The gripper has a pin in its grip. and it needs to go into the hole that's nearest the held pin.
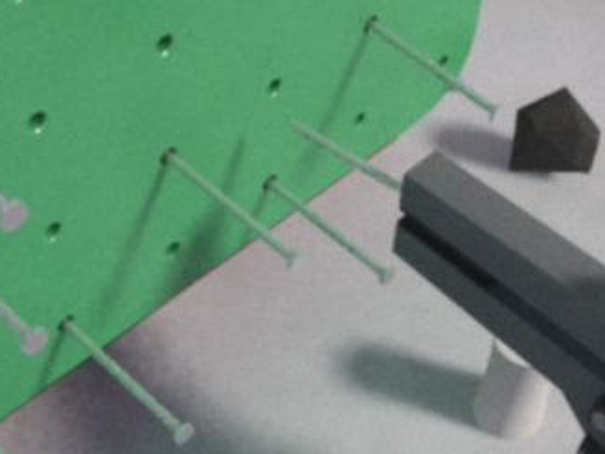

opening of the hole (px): (274, 87)
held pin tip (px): (285, 119)
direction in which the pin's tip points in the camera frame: [-0.81, -0.52, 0.28]
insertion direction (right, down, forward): [-0.70, -0.59, 0.40]
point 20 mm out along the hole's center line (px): (344, 140)
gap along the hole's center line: 7.8 mm
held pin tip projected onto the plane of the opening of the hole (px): (258, 99)

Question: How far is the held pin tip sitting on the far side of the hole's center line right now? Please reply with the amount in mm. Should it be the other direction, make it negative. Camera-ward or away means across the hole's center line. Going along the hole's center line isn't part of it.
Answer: -2.4

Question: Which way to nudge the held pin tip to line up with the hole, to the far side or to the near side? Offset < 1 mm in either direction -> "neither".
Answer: far side

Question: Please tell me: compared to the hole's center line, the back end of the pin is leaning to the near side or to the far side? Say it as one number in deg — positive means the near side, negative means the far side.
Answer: -8

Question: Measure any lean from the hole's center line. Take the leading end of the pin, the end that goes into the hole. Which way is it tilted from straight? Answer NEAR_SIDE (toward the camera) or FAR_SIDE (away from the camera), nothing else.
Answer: NEAR_SIDE
